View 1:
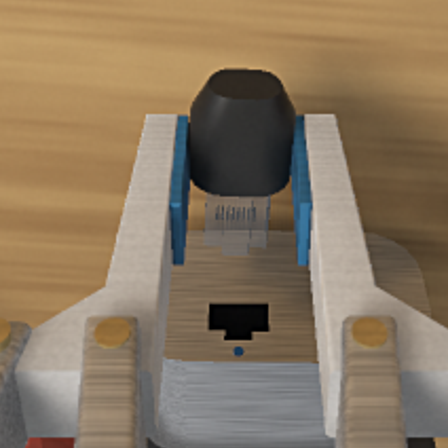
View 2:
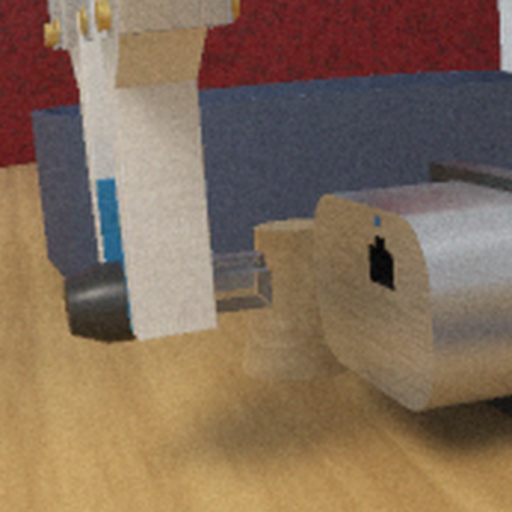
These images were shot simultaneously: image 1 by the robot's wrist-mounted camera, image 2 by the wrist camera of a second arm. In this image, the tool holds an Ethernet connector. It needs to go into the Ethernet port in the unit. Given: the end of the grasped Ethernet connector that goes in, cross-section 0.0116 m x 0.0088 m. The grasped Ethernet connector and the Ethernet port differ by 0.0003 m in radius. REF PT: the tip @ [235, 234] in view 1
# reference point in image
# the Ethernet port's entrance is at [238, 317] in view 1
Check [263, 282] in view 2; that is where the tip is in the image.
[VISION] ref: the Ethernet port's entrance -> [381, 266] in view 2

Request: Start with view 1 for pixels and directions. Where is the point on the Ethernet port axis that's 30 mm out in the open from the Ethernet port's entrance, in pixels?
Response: [241, 204]

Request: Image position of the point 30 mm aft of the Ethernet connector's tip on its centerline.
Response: [243, 106]

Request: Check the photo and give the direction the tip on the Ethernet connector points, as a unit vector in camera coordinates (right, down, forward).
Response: [-0.05, 0.85, 0.52]

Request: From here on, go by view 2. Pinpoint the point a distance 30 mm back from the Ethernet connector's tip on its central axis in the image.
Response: [95, 303]

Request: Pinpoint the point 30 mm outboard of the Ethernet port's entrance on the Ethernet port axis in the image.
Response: [222, 288]

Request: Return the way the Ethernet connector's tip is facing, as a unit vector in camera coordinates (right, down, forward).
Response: [0.94, -0.16, 0.30]

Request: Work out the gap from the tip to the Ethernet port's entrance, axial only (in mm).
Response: 22.6 mm

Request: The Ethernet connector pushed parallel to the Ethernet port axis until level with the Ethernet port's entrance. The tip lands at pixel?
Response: [383, 266]

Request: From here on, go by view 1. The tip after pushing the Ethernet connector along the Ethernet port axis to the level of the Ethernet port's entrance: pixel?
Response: [233, 317]

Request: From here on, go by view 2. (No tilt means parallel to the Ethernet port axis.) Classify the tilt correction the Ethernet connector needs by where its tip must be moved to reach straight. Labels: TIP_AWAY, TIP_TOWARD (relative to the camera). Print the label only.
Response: TIP_AWAY

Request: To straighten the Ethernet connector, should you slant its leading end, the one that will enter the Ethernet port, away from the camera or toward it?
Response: away

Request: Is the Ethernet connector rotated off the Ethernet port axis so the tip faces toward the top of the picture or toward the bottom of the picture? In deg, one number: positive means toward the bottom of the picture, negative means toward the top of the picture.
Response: 1

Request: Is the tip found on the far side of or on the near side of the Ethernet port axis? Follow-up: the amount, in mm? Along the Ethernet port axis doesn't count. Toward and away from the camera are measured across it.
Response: near side, 1.0 mm

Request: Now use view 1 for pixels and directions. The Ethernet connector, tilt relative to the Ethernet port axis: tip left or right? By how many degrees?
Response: left, 2°
